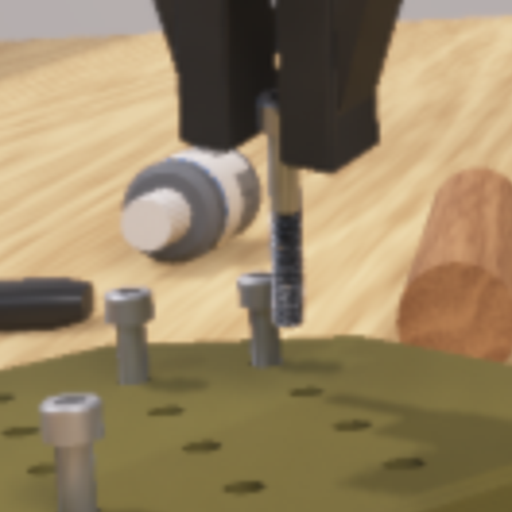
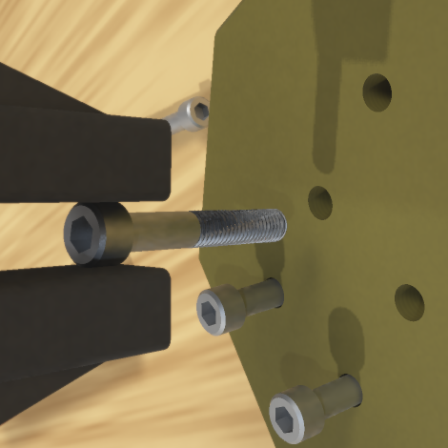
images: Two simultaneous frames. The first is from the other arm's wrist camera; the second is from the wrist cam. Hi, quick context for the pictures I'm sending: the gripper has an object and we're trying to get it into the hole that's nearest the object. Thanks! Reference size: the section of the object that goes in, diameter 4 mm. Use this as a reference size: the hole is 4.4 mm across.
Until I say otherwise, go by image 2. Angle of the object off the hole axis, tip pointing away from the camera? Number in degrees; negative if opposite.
13

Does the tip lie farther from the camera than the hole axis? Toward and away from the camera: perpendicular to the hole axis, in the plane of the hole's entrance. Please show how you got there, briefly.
Image 2: tip at (275,225), hole at (320,203)
Image 1: tip at (289,321), hole at (306,392)
Let g be the gap along the axis, d the offset away from image 2's camera, and s the offset downward in image 2
s ≈ 1.3 mm
In image 2 it looks 5.8 mm out along the axis: 0.74 g + 0.68 d - 0.01 s = 5.8
In image 1 it looks 8.3 mm out along the axis: 0.97 g + 0.22 d + 0.09 s = 8.3
Solving: g = 8.6 mm, d = -0.8 mm
Answer: No

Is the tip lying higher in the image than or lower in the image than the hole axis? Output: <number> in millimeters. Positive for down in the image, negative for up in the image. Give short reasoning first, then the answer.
Tip at (275,225), hole at (320,203)
Gap along the axis ≈ 8.7 mm
Pushed straight in, it lands at (327,212)
Its miss has a component of 10.5 px down in the image
Scale that way ≈ 7.99 px/mm
Offset = 10.5 / 7.99 = 1.3 mm
Answer: 1.3

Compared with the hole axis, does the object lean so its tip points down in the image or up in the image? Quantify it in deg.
Down, 7 deg
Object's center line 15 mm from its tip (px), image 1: (285,205)
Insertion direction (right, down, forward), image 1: [0.07, 1.00, 0.02]
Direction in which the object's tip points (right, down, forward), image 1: [0.03, 0.96, 0.27]
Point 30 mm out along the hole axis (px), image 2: (112,253)
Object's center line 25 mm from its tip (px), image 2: (112,233)
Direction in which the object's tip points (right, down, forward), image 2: [0.66, 0.00, 0.75]
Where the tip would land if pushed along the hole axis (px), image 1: (293,393)
